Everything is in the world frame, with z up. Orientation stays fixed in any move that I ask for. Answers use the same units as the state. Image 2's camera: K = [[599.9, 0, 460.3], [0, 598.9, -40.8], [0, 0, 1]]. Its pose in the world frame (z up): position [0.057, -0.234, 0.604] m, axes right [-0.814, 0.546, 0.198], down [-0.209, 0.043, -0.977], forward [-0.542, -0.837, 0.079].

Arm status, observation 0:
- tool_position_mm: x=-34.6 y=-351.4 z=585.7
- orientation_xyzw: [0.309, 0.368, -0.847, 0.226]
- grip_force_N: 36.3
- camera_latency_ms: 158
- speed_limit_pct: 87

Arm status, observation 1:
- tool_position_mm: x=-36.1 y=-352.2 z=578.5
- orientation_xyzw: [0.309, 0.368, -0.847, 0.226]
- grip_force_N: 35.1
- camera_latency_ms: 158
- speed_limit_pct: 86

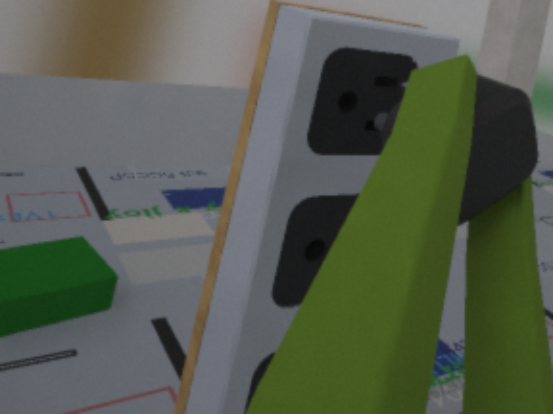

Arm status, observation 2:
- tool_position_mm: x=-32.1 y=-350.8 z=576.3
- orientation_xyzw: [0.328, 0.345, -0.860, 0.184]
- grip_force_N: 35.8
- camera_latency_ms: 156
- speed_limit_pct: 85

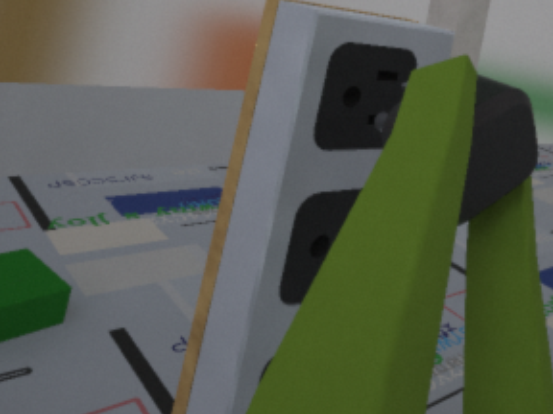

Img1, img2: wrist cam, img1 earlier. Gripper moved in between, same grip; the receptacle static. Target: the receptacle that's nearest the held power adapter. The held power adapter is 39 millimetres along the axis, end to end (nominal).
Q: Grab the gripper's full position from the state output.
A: x=-32.1 y=-350.8 z=576.3

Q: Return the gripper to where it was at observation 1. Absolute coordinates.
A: x=-36.1 y=-352.2 z=578.5
